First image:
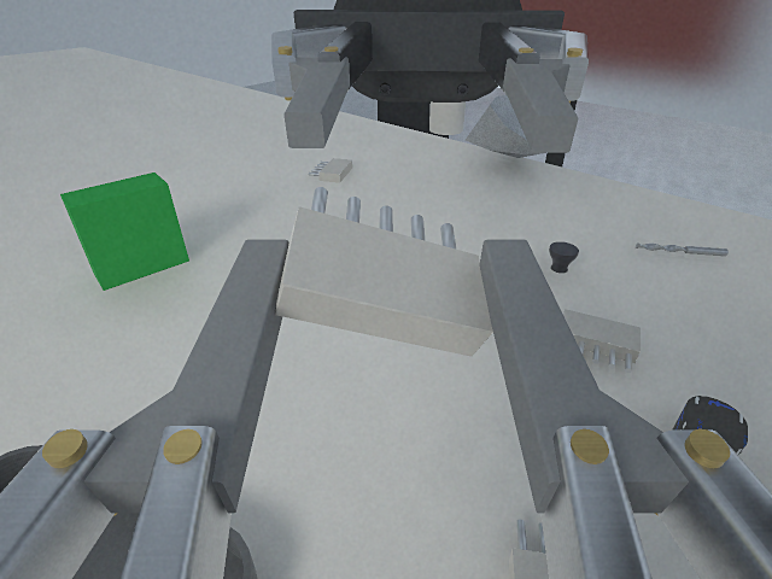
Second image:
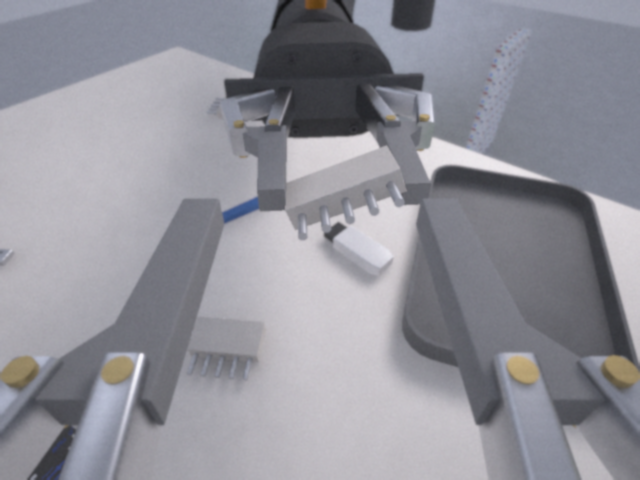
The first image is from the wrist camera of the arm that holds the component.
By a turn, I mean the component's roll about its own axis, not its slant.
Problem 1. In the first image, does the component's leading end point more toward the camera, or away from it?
Away
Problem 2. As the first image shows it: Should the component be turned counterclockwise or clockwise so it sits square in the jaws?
Counterclockwise
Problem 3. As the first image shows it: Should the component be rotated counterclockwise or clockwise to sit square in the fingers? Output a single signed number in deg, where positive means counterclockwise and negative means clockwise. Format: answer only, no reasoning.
20
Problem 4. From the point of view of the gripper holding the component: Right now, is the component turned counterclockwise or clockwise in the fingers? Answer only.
Clockwise
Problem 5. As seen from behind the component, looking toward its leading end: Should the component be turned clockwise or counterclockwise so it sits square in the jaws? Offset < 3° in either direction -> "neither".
Counterclockwise
